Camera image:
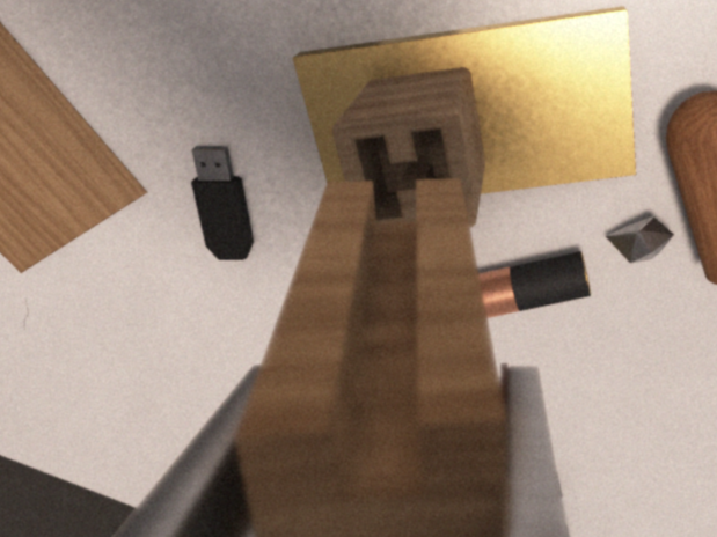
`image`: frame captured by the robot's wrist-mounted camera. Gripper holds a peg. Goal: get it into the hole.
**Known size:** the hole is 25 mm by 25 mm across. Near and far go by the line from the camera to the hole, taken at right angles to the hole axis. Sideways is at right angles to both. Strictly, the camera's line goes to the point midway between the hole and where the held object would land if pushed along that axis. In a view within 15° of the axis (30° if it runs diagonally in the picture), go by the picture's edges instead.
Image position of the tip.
(398, 242)
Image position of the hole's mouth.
(406, 177)
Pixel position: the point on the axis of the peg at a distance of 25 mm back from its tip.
(396, 295)
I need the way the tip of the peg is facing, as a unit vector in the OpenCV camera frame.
[-0.12, -0.46, 0.88]
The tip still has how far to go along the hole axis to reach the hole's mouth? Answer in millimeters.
76.3 mm
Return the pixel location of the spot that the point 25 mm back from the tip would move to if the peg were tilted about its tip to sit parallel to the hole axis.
(376, 304)
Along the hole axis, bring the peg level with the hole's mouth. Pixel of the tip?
(439, 130)
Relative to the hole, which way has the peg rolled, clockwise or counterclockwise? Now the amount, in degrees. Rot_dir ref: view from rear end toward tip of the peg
8° clockwise
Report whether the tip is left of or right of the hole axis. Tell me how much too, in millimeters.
3.9 mm right
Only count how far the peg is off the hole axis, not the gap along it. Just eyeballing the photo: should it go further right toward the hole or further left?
It should go further left.
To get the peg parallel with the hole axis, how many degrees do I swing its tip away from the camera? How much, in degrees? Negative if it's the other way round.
-6
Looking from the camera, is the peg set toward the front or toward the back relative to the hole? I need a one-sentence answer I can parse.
It is set toward the front.
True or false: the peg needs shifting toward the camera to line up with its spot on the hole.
False
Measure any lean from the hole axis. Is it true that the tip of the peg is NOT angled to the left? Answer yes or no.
no
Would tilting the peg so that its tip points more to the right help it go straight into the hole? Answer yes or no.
yes
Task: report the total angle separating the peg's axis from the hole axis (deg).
9
